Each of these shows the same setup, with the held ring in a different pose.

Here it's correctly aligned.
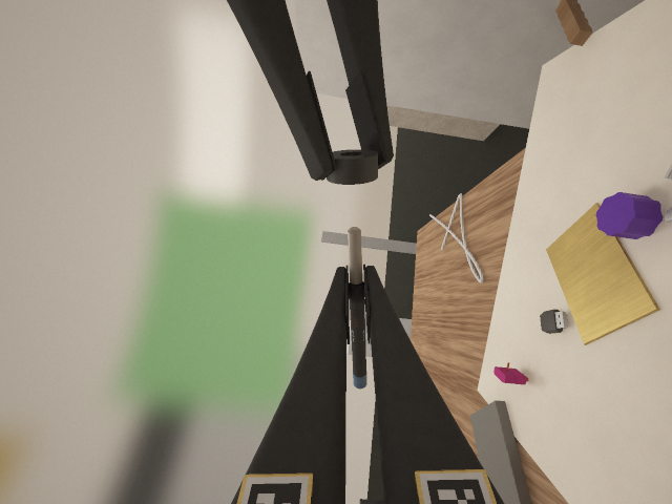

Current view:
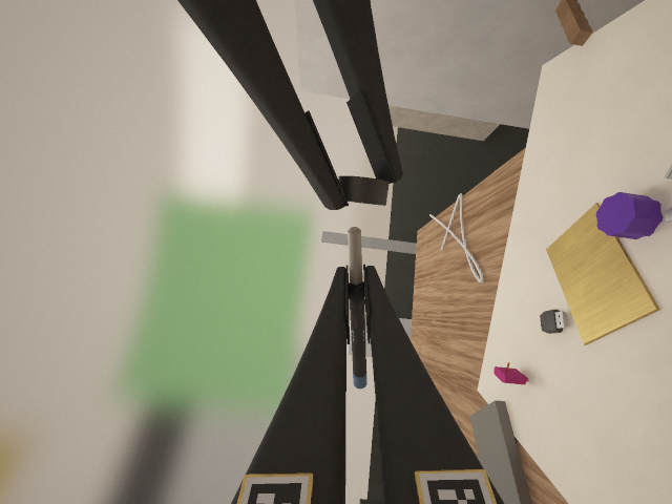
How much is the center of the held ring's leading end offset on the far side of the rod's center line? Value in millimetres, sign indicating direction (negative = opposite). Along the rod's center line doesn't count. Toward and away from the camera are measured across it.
-0.8
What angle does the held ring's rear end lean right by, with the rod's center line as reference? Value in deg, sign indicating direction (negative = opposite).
+9.0
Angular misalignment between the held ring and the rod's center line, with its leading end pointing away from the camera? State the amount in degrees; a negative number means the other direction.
-19.4
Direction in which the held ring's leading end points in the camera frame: [-0.12, 0.99, 0.12]

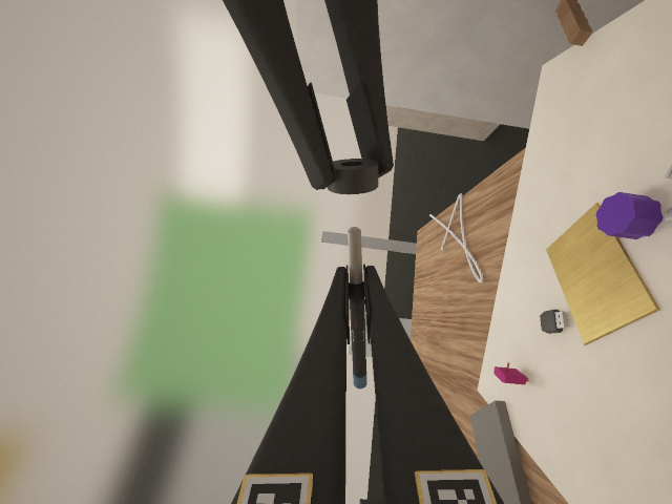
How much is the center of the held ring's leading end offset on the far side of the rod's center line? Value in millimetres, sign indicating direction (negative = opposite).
-0.2
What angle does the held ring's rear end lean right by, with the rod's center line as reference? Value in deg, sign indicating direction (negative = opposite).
-0.1
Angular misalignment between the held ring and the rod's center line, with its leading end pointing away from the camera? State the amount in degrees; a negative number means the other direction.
-0.1
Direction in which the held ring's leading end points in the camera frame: [0.05, 0.90, 0.43]

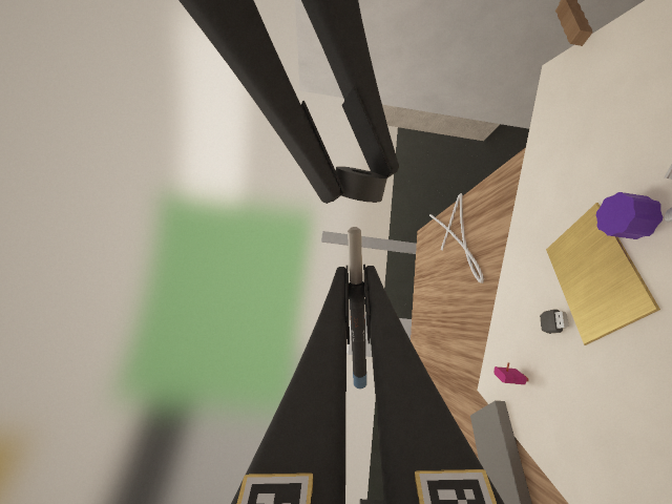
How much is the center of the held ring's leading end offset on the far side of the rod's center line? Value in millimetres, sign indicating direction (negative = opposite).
-1.7
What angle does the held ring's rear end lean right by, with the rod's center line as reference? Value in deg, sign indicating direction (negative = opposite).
+14.0
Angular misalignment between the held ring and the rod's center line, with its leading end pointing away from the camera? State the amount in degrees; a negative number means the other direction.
-6.3
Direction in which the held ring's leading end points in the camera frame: [-0.20, 0.92, 0.33]

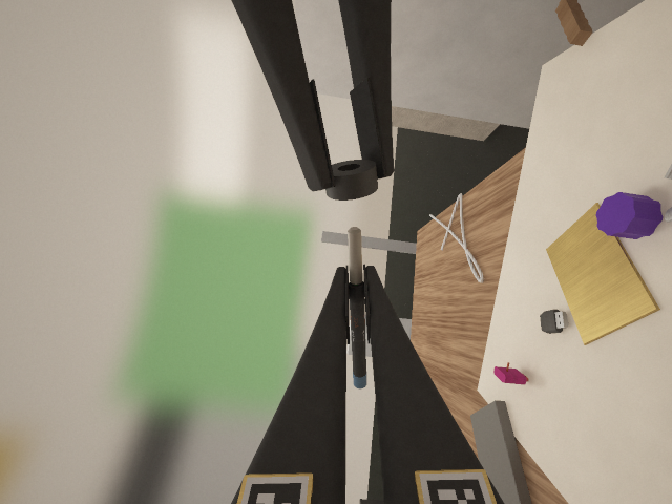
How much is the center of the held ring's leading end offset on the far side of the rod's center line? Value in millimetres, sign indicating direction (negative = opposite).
-4.0
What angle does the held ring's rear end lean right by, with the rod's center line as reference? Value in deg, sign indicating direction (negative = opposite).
-5.7
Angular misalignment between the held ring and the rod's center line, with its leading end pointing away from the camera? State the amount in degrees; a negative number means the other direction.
+3.2
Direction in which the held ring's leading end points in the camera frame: [0.14, 0.86, 0.48]

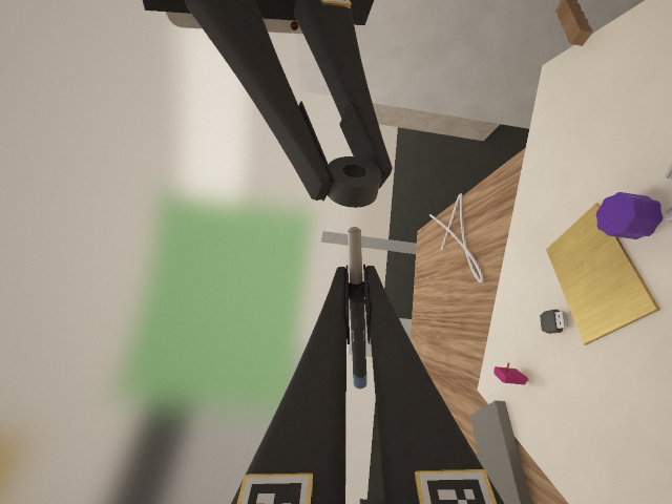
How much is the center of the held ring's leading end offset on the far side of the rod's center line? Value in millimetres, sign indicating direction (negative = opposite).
-4.5
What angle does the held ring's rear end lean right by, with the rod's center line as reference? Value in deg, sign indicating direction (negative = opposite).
+9.0
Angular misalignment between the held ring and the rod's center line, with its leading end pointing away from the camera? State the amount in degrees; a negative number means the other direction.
+19.9
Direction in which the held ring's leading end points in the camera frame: [-0.11, 0.69, 0.71]

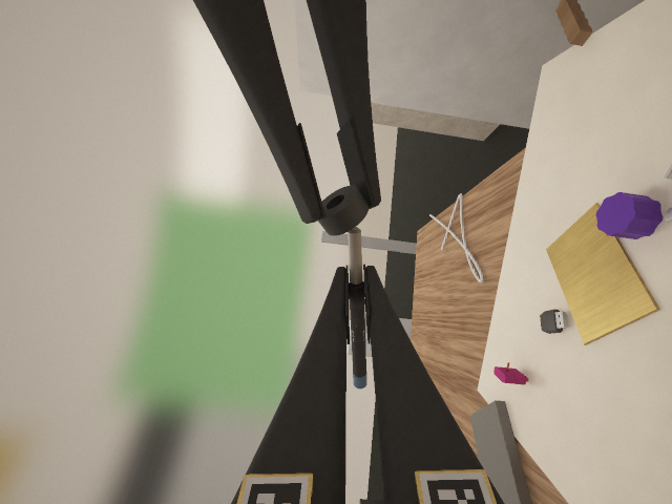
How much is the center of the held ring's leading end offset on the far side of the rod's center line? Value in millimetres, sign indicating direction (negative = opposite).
-1.9
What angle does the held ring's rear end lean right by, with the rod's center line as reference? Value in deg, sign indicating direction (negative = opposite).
-28.7
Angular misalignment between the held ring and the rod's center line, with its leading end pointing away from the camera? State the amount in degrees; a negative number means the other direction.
+8.9
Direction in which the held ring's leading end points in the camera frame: [0.52, 0.70, 0.49]
